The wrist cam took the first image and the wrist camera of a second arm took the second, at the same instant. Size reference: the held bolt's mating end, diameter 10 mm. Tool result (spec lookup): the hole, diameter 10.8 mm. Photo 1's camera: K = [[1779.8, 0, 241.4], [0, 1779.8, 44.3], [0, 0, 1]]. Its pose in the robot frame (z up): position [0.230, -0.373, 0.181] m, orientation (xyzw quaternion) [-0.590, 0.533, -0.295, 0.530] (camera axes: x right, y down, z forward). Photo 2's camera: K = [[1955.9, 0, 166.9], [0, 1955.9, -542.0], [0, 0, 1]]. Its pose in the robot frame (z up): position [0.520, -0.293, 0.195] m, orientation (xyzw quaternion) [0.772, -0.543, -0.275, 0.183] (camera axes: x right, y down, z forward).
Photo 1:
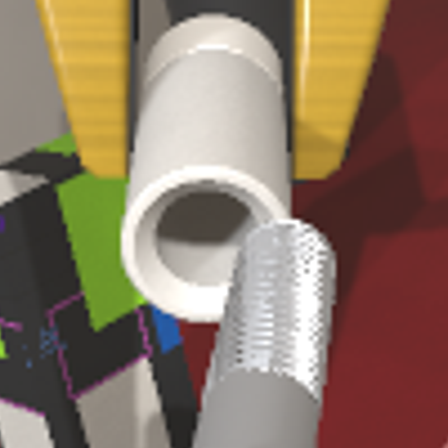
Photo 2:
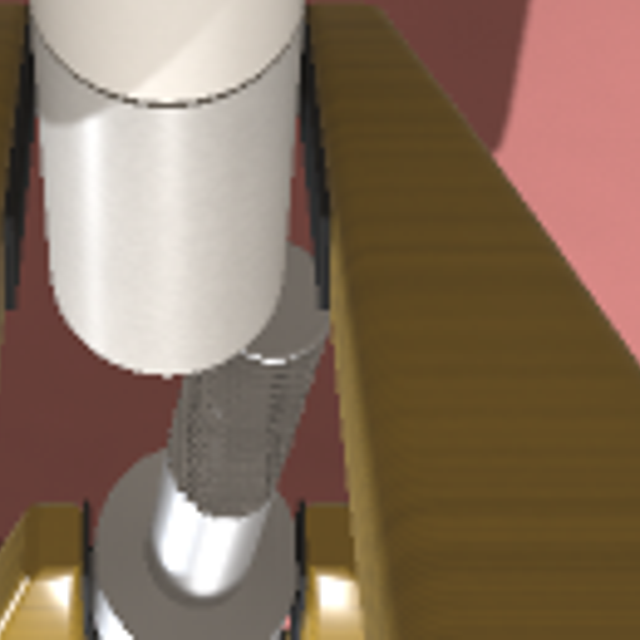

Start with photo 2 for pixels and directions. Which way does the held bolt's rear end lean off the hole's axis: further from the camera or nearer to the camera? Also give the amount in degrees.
0°
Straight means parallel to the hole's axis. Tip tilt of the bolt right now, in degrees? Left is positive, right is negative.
-6°
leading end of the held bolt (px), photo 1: [286, 262]
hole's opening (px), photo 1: [207, 247]
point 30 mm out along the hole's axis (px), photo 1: [201, 404]
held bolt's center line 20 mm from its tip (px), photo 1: [268, 364]
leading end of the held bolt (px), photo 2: [270, 295]
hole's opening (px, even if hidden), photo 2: [167, 260]
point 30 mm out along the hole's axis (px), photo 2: [167, 436]
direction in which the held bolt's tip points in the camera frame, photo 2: [0.10, -0.76, -0.64]
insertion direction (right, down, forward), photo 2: [0.00, -0.76, -0.65]
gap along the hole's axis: 4.3 mm
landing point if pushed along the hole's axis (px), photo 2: [272, 267]
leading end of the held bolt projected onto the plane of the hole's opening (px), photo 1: [285, 243]
